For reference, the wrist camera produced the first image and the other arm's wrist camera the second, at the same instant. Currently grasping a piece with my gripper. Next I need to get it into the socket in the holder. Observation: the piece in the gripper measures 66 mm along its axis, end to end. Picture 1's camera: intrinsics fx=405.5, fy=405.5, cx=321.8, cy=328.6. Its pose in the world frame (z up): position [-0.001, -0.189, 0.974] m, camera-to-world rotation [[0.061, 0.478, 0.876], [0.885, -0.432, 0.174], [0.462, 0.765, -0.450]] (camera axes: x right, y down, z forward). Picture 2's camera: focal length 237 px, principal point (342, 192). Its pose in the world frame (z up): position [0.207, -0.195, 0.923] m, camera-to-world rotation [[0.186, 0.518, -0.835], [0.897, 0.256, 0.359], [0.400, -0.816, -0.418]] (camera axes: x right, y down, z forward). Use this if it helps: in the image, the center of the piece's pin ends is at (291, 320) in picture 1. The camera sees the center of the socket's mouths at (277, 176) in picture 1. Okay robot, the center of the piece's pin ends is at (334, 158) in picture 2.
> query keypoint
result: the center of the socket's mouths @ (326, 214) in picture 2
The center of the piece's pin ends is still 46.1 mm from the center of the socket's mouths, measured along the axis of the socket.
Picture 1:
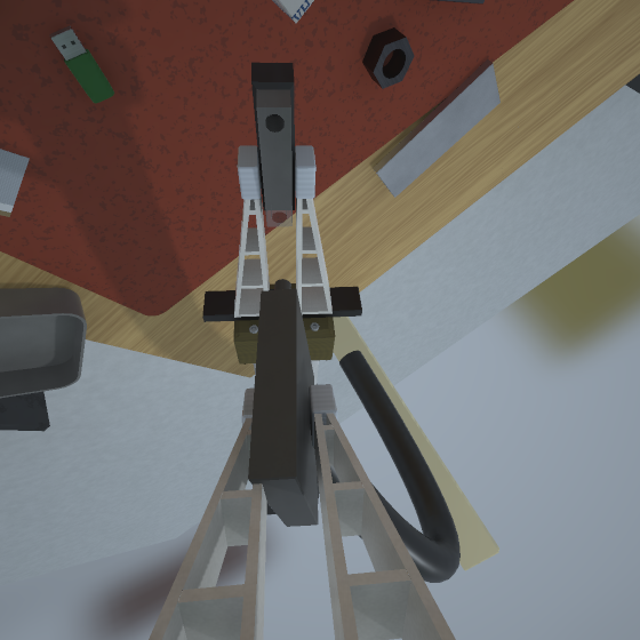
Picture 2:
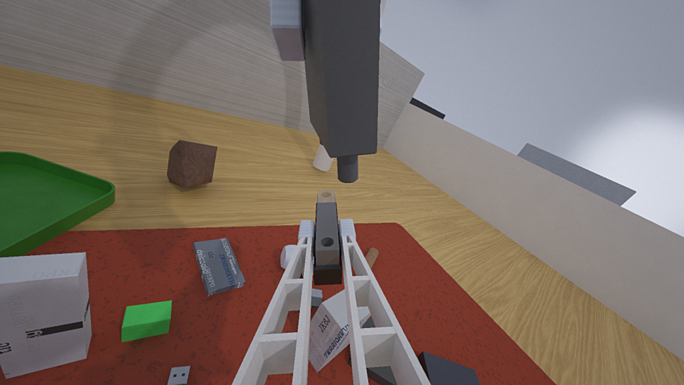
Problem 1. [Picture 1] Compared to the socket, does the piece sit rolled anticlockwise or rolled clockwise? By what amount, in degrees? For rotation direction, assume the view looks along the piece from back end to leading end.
anticlockwise, 8°

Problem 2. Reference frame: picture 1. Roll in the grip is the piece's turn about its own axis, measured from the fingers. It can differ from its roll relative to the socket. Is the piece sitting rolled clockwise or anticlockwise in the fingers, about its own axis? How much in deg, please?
anticlockwise, 7°

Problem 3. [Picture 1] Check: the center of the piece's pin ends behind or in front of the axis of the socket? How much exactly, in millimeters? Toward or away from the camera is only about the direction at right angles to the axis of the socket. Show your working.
Picture 1: leading end at (291, 320), socket at (277, 176)
Picture 2: leading end at (334, 158), socket at (326, 214)
Let g be the gap along the axis, d the offset away from picture 1's camera, and s the offset to the right in picture 1
s ≈ 3.1 mm
In picture 1 it looks 51.4 mm out along the axis: 0.65 g + 0.76 d - 0.01 s = 51.4
In picture 2 it looks 19.7 mm out along the axis: 0.8 g - 0.6 d = 19.7
Solving: g = 45.9 mm, d = 28.4 mm
So: behind, 28.4 mm

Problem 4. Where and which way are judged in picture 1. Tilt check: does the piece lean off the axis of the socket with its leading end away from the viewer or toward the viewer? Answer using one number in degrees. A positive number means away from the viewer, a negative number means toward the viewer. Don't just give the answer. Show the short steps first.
Leading end at (291, 320)
50 mm back along its center line: (290, 450)
If it were straight, that would be at (298, 455)
The difference has a component of 4.1 px toward the viewer
At about 0.7 px/mm, that's 4.1 / 0.7 = 5.9 mm
Its back end leans asin(5.9 / 50) = 7° that way, so its leading end points away from the viewer
So: 7
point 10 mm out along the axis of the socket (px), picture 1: (277, 195)
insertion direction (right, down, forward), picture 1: [-0.08, -0.87, 0.48]
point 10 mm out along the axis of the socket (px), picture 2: (326, 199)
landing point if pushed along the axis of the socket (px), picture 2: (334, 252)
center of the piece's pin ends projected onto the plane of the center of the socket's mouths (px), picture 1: (287, 229)

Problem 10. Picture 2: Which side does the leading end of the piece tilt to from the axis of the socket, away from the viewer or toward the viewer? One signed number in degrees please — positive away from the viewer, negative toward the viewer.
-7

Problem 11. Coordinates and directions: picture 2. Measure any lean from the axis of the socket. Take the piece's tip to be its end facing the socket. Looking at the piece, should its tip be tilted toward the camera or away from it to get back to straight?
away

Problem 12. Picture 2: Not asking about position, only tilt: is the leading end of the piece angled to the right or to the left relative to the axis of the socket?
right

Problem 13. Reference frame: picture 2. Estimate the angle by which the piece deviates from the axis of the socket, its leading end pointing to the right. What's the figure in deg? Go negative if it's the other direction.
3
